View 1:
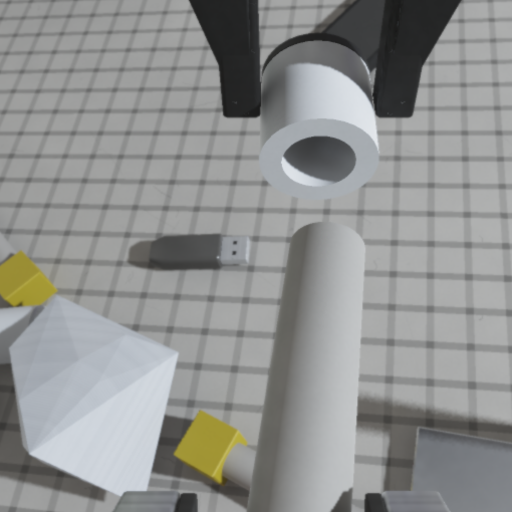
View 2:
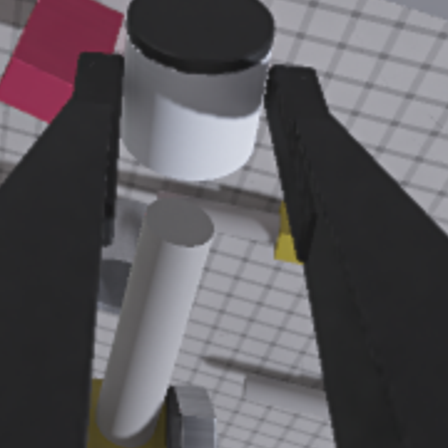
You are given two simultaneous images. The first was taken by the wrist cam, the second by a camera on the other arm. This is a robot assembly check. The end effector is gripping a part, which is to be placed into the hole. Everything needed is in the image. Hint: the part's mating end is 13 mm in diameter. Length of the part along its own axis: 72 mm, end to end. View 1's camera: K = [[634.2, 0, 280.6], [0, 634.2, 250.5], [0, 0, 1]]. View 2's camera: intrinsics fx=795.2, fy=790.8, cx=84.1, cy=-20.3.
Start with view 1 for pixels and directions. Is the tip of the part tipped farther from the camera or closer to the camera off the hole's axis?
farther

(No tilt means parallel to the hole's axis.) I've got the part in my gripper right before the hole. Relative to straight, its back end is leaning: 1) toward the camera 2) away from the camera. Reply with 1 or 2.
1

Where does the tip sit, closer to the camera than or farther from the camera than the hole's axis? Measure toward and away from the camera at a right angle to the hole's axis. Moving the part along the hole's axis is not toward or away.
closer

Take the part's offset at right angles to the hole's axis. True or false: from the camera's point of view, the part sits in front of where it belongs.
True

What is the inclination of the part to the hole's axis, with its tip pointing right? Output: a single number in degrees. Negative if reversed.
6.6

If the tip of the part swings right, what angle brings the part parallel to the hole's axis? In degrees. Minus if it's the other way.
-6.6
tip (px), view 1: (327, 248)
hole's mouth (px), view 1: (318, 162)
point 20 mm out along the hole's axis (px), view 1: (322, 248)
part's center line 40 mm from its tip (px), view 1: (303, 473)
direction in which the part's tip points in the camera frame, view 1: [0.13, -0.73, 0.67]
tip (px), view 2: (179, 221)
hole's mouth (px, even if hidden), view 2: (186, 130)
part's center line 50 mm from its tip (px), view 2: (129, 404)
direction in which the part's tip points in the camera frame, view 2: [0.16, -0.90, -0.41]
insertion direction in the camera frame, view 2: [0.02, -0.85, -0.53]
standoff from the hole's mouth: 21.1 mm
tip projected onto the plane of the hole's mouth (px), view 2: (190, 137)
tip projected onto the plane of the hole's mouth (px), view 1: (322, 156)
